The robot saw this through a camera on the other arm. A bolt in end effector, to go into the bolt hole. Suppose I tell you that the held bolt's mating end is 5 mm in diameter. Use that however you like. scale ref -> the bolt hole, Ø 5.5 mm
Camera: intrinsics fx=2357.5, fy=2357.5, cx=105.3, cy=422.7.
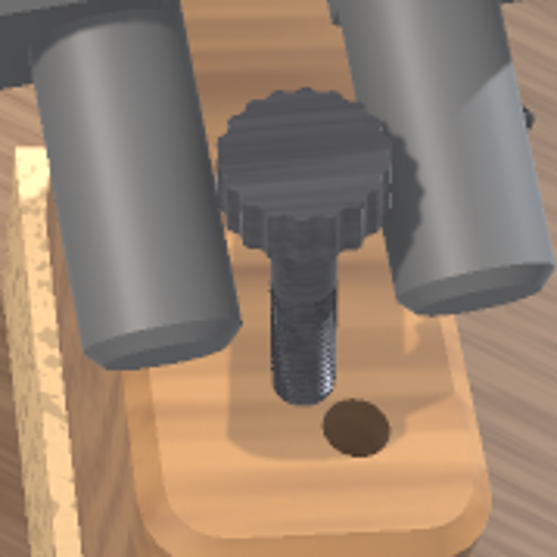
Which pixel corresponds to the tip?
[303, 382]
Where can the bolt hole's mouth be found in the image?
[356, 428]
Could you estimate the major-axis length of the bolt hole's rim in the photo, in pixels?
69
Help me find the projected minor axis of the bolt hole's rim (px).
57
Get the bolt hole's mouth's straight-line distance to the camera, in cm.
18.9 cm
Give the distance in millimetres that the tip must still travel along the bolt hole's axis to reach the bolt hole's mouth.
6.6 mm
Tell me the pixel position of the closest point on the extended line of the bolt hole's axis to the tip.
[371, 383]
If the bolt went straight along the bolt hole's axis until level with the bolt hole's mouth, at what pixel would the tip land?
[290, 426]
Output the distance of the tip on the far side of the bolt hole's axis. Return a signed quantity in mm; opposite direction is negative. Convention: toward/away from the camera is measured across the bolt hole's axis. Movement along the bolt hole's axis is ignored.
-1.7
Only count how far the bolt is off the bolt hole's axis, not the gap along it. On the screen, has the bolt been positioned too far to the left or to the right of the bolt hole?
It has been positioned too far to the left.
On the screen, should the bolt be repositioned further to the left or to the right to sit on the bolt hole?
It should be repositioned further to the right.
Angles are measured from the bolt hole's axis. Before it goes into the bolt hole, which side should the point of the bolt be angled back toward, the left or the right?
It should be angled back toward the left.
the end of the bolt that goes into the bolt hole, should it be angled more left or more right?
left
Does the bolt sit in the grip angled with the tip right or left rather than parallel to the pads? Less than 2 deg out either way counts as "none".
none
